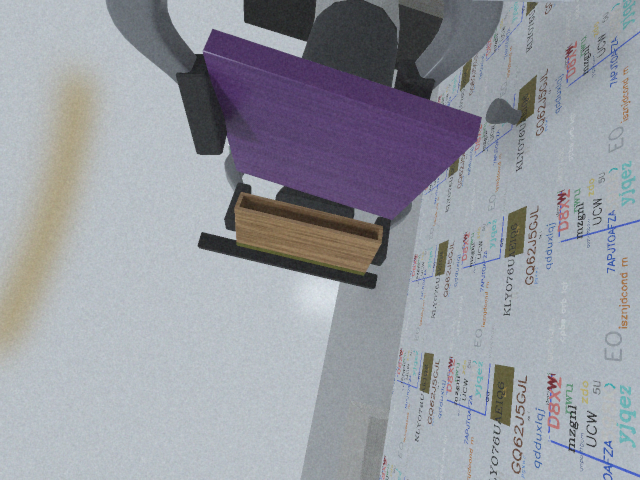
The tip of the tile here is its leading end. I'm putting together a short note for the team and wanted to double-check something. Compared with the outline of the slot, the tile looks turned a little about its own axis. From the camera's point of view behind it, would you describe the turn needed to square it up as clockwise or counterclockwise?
Counterclockwise
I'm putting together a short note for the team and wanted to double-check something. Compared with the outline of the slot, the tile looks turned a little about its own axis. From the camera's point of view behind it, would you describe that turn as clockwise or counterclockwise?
Clockwise
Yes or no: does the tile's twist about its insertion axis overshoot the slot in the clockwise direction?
Yes
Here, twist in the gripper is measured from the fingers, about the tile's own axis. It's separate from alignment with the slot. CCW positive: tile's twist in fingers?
-17°
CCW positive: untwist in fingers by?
+17°
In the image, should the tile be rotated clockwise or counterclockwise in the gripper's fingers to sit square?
counterclockwise
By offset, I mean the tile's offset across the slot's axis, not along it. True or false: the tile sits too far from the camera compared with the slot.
False
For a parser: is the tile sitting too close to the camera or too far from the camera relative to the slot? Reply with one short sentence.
It is too close to the camera.
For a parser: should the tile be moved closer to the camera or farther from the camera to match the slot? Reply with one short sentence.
It should be moved farther from the camera.
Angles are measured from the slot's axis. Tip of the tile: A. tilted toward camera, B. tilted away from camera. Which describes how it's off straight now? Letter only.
B
